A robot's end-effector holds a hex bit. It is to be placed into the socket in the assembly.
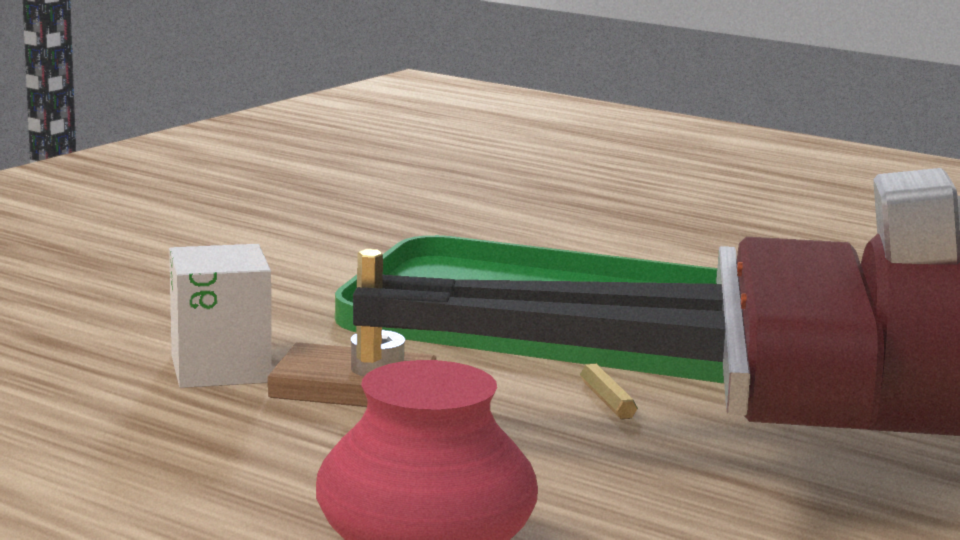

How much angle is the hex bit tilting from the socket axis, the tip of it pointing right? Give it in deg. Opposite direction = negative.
0
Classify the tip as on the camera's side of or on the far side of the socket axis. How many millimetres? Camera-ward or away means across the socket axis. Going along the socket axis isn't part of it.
camera's side, 44.0 mm
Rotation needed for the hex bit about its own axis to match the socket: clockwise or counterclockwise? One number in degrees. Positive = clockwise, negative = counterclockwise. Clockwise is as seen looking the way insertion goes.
4
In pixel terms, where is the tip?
(368, 359)
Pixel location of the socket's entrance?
(377, 339)
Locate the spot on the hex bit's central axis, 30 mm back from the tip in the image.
(369, 274)
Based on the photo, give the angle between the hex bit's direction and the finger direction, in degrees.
90°
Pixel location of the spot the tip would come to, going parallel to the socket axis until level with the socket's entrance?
(368, 383)
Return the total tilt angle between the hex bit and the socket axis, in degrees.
0°
